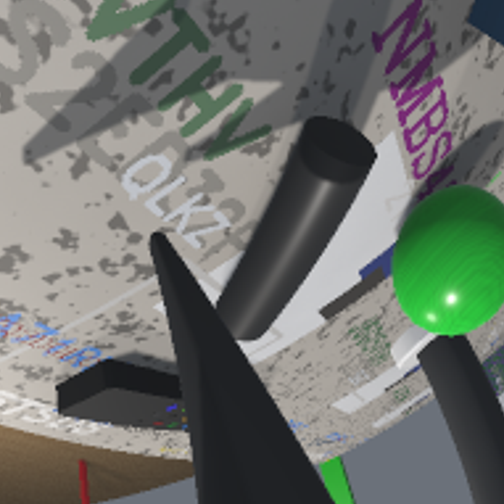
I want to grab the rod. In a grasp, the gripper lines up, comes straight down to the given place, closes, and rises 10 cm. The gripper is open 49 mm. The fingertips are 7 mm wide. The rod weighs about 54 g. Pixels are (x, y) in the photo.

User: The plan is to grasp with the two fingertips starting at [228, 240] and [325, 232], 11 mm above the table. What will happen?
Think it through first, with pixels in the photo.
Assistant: Way in: clear.
The fingers overlap it by 17 mm from their tips.
Width at the pads: 27 mm
Once gripped, the pads press on it head-on.
Weight: about 54 g
Center of mass: [288, 243], 1 mm horizontally from the middle of where it's gripped
The pads can hold that.
Answer: It's held firmly, and lifts cleanly.
